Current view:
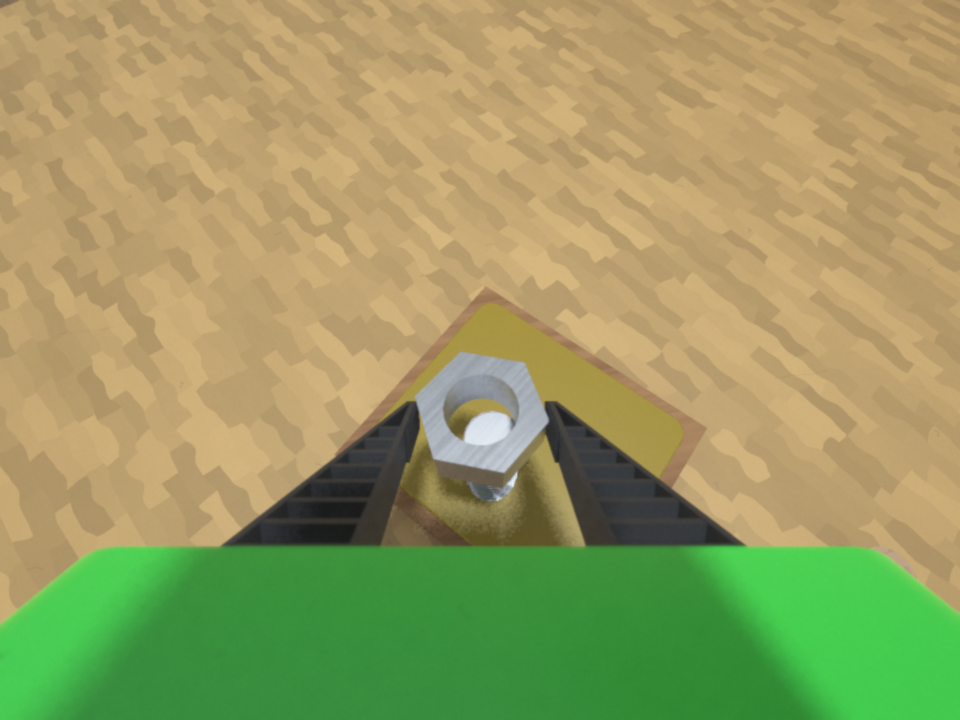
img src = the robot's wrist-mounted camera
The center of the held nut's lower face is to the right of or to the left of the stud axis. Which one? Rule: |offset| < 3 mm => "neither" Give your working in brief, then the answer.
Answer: Leading end at (482, 430), stud at (493, 440)
Gap along the axis ≈ 6.6 mm
Pushed straight on, it lands at (482, 435)
Its miss has a component of 12.1 px left
Scale that way ≈ 2.7 px/mm
Offset = 12.1 / 2.7 = 4.5 mm
Final answer: left
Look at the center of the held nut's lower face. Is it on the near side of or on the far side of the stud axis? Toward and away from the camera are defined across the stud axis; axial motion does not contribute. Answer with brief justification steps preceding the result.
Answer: Leading end at (482, 430), stud at (493, 440)
Gap along the axis ≈ 6.6 mm
Pushed straight on, it lands at (482, 435)
Its miss has a component of 4.2 px to the far side
Scale that way ≈ 2.62 px/mm
Offset = 4.2 / 2.62 = 1.6 mm
Final answer: far side
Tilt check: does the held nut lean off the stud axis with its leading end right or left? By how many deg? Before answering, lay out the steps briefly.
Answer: Leading end at (482, 430)
20 mm back along its center line: (481, 408)
If it were straight, that would be at (482, 411)
The difference has a component of 1.5 px left
At about 3.09 px/mm, that's 1.5 / 3.09 = 0.5 mm
Its tail end leans asin(0.5 / 20) = 1° that way, so its leading end points right
Final answer: 1° right
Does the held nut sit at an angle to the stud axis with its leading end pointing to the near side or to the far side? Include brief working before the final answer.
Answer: Leading end at (482, 430)
20 mm back along its center line: (481, 408)
If it were straight, that would be at (482, 411)
The difference has a component of 2.7 px to the far side
At about 2.93 px/mm, that's 2.7 / 2.93 = 0.9 mm
Its tail end leans asin(0.9 / 20) = 3° that way, so its leading end points to the near side
Final answer: near side
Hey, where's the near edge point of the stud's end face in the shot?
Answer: (492, 469)
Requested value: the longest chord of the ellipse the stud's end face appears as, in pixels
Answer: 59
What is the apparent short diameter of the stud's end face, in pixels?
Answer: 57
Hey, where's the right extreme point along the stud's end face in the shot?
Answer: (523, 441)
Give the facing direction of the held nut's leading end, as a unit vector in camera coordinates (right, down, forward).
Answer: [0.02, 0.47, 0.88]
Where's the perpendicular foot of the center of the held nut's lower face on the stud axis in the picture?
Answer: (494, 435)
